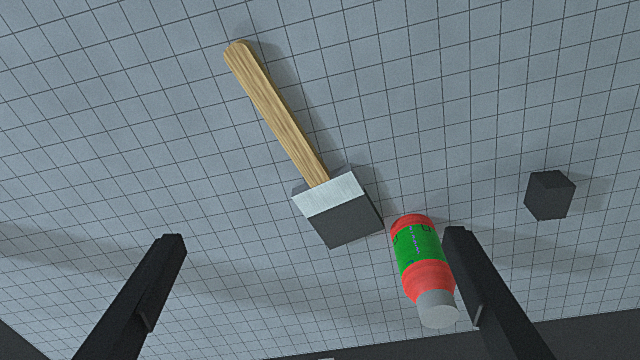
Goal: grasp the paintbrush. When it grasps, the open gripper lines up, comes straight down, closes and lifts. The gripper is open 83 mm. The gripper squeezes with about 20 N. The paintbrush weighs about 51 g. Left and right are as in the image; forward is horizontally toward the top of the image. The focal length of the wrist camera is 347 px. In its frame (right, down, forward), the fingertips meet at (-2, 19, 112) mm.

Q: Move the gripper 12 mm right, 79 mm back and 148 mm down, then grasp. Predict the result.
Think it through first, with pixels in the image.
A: Open fingertips: (280, 185) and (383, 182)
Their height above the table: 18 mm
Way in: clear.
Between the pads: nothing. They close 5 mm short of it.
Answer: The fingers miss it, and close on air.

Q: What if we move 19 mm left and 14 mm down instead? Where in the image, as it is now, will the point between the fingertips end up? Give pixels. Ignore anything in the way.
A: (260, 210)

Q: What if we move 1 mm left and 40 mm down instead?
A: (312, 173)

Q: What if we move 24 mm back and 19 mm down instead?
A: (314, 251)

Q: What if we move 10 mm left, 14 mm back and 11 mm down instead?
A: (287, 246)

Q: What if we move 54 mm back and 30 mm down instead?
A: (315, 279)

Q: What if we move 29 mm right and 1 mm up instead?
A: (402, 242)

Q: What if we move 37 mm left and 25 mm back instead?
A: (211, 290)
